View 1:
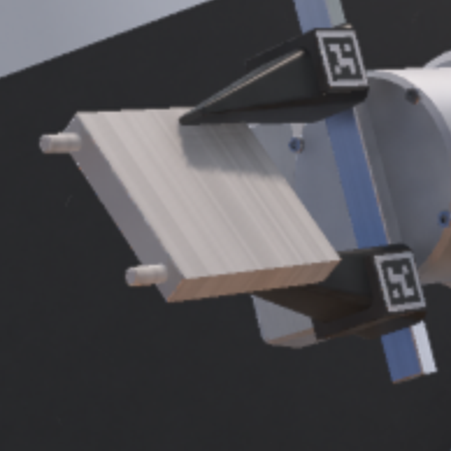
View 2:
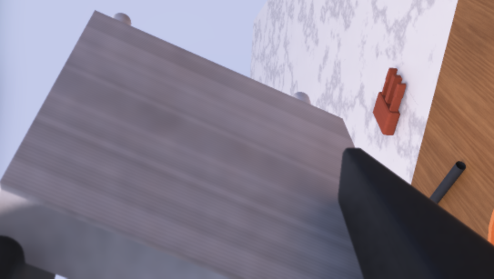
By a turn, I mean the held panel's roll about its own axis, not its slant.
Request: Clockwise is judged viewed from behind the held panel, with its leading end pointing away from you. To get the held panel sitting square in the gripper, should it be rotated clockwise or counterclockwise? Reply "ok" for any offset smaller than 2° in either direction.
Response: Counterclockwise

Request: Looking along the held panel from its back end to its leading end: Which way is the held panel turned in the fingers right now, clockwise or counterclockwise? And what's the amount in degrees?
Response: 25.3° clockwise

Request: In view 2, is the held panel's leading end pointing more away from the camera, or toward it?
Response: Away
